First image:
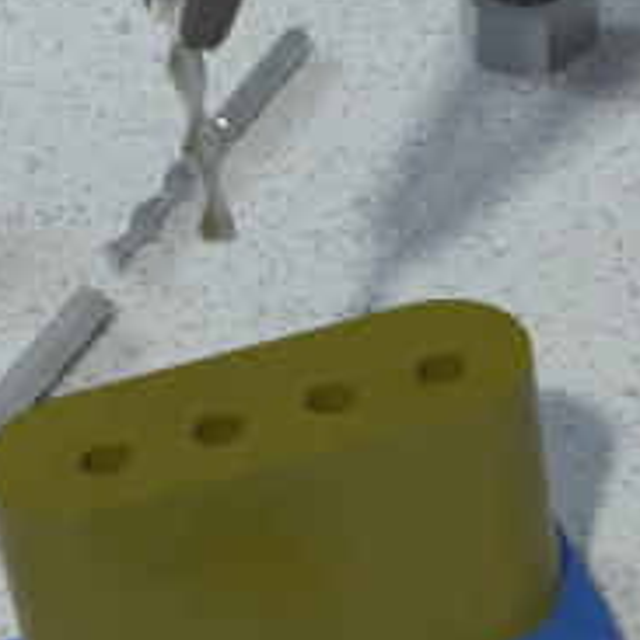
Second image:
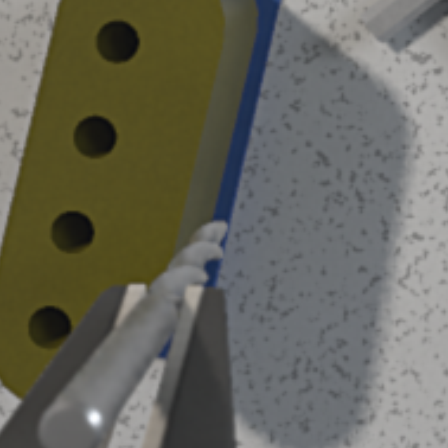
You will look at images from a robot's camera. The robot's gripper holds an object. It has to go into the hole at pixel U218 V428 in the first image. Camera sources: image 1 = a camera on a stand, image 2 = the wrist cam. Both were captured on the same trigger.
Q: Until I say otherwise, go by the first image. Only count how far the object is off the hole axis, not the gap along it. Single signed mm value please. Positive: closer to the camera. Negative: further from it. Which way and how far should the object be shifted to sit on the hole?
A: 18
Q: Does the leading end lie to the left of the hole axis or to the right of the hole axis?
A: Right
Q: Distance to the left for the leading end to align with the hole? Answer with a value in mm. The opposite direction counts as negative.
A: 4
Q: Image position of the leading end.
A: (217, 237)
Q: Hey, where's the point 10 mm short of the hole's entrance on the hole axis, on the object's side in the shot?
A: (202, 348)
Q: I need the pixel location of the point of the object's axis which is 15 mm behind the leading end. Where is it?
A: (194, 113)
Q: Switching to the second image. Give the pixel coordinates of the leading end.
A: (214, 236)
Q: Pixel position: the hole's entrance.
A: (95, 137)
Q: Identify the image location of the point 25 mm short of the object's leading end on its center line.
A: (167, 299)
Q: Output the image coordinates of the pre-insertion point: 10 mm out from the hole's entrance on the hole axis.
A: (70, 149)
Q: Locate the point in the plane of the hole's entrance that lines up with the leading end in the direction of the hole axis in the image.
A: (228, 217)
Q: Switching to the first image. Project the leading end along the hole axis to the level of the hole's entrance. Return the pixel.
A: (233, 318)
